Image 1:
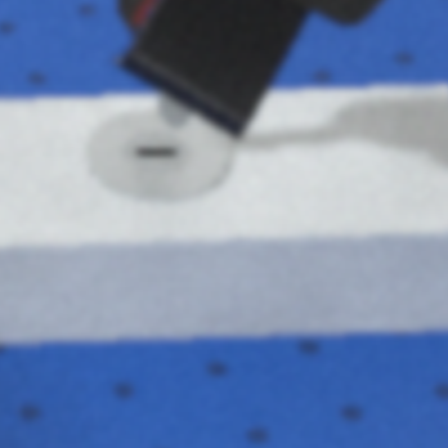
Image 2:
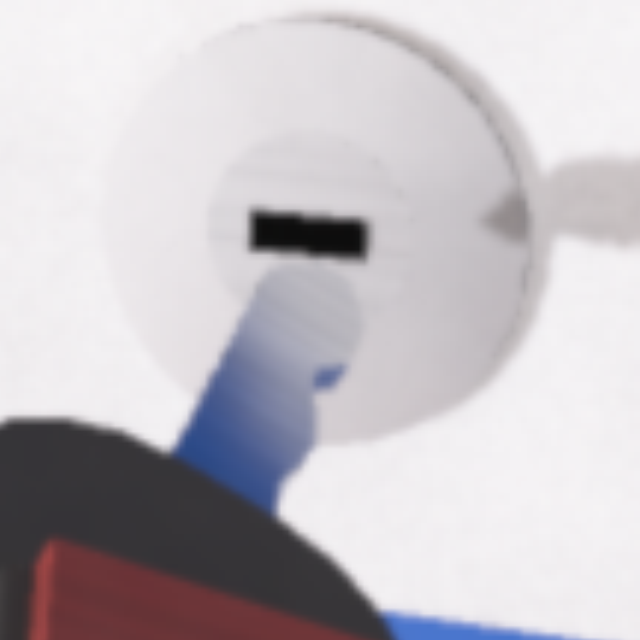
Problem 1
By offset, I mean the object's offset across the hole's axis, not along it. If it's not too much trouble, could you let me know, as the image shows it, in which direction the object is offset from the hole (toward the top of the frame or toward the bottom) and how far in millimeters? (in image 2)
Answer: Toward the bottom of the frame, 0.8 mm

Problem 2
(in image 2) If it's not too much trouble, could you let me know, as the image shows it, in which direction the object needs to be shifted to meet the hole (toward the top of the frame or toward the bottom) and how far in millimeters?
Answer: Toward the top of the frame, 0.8 mm

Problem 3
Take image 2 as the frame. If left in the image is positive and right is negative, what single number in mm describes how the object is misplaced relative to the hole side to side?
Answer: -3.0 mm

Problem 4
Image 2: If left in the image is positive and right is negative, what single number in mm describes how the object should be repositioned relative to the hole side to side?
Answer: +3.0 mm

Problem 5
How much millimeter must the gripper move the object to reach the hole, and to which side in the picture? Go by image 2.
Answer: 3.0 mm to the left

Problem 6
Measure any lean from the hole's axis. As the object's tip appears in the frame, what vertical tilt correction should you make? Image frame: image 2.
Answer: Tip tilted down

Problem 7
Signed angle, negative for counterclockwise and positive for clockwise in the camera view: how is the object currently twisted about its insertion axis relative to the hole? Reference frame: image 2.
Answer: 30°

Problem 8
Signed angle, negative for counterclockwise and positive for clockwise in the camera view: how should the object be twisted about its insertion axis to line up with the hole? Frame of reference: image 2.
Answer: -30°
